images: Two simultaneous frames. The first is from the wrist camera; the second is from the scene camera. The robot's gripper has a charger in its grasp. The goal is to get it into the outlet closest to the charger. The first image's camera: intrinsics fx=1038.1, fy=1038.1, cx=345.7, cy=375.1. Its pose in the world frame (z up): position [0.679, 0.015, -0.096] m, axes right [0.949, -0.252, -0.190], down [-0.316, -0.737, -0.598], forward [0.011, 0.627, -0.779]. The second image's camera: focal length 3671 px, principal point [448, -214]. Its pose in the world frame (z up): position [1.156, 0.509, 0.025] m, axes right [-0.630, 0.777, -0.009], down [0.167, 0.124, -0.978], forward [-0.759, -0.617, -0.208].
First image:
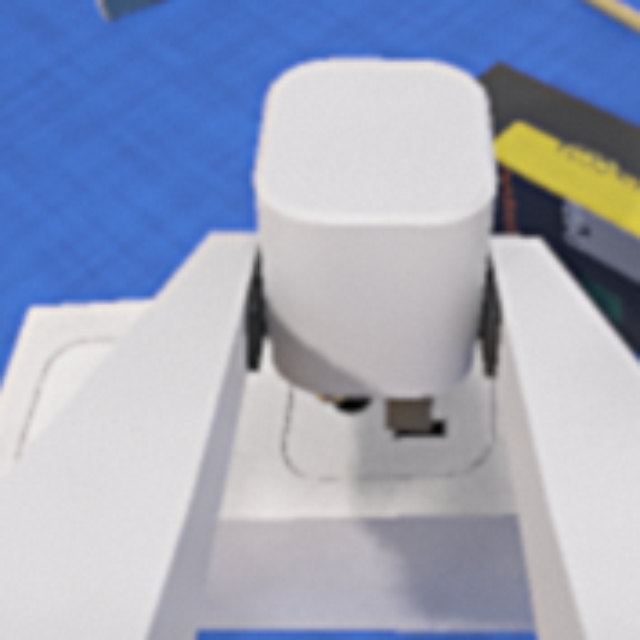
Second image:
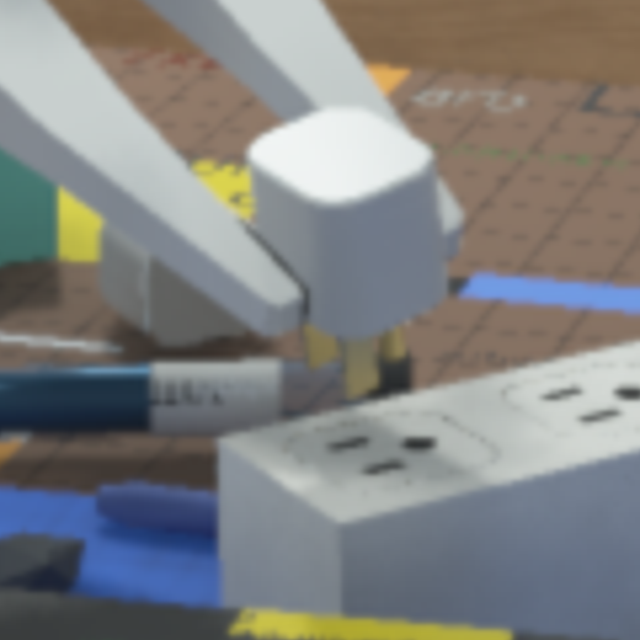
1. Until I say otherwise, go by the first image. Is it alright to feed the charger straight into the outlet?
Not yet. Tilt the charger's upper end 11.6° to the left and 3.9° toward the viewer, pivoting on its leading end. Roll it 3.9° clockwise, as seen from its upper end. Move the charger 2.5 mm to the right and 8.4 mm away from the viewer. Then push it straight in.

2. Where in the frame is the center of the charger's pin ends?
[371, 394]

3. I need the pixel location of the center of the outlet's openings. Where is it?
[389, 396]

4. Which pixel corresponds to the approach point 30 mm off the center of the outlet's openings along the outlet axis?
[354, 266]

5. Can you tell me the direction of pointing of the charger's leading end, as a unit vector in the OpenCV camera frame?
[0.00, 0.69, 0.73]

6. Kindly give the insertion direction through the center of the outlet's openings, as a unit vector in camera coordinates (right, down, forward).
[0.19, 0.60, 0.78]

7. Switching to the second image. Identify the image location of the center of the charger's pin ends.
[365, 367]

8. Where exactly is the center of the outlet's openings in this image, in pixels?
[391, 450]

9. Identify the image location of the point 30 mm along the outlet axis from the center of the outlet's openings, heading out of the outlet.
[389, 289]

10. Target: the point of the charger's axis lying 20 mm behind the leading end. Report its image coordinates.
[354, 270]

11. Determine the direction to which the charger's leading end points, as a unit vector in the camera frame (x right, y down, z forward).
[0.10, 0.91, 0.39]

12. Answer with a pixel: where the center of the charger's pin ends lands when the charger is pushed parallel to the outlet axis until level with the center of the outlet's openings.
[366, 434]

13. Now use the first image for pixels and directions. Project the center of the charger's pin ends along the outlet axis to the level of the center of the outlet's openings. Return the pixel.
[385, 443]

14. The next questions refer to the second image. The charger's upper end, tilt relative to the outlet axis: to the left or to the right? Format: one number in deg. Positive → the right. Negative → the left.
-5.3

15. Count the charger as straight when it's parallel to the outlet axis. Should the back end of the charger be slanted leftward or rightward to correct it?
It should be slanted rightward.

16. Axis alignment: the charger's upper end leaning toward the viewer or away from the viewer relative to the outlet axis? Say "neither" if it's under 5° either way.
toward

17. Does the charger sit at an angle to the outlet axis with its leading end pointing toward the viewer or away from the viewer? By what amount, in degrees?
11.1° away

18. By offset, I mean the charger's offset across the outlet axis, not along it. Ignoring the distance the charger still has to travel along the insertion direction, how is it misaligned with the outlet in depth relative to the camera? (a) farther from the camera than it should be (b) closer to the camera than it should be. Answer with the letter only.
a

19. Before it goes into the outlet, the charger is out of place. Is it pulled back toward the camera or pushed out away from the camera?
Pushed out
